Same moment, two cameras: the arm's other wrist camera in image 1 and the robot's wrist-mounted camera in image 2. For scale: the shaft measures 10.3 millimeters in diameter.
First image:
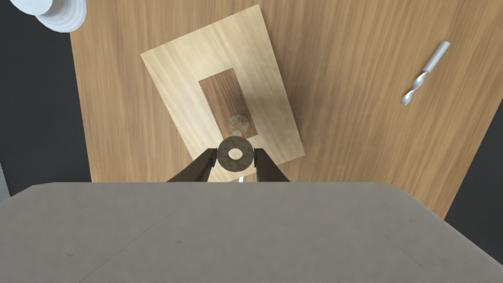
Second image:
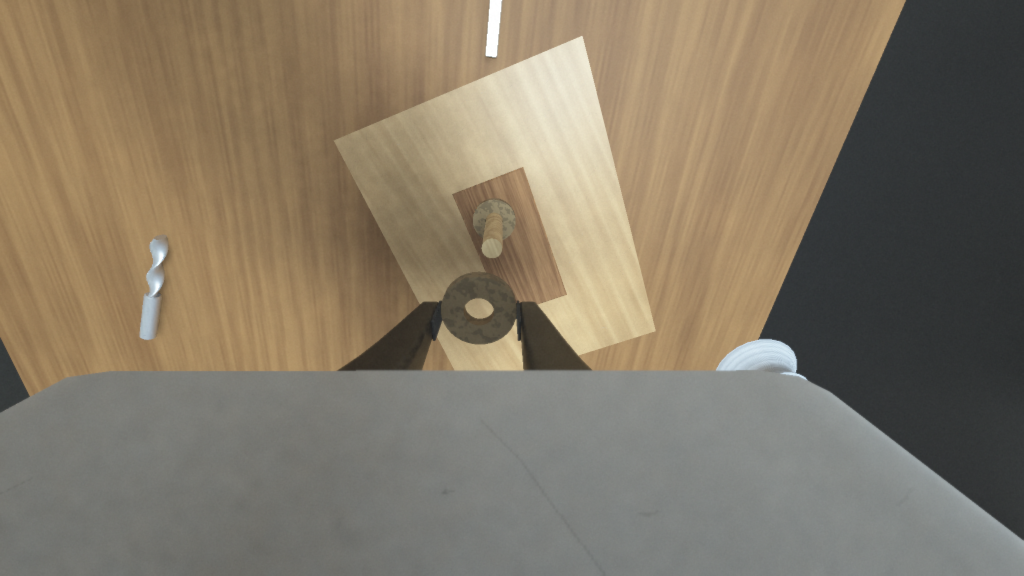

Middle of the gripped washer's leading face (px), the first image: [235, 152]
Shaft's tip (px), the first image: [236, 135]
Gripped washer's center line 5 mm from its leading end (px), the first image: [235, 155]
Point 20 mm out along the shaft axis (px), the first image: [235, 140]
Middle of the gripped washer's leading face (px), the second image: [479, 305]
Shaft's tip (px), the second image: [491, 248]
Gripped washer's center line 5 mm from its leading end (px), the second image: [478, 311]
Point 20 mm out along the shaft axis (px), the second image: [490, 262]
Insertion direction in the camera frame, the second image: [-0.02, -0.41, 0.91]
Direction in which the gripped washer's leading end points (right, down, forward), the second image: [-0.01, -0.40, 0.92]
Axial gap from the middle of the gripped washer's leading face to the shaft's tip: 59 mm
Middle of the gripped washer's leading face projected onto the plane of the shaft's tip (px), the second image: [486, 252]
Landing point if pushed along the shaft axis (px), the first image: [239, 133]
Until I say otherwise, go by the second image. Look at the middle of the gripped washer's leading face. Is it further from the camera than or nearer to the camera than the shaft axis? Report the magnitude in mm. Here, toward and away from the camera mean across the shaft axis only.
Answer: 3 mm further
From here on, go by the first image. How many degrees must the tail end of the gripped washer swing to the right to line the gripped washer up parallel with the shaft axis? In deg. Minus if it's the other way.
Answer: -0.9
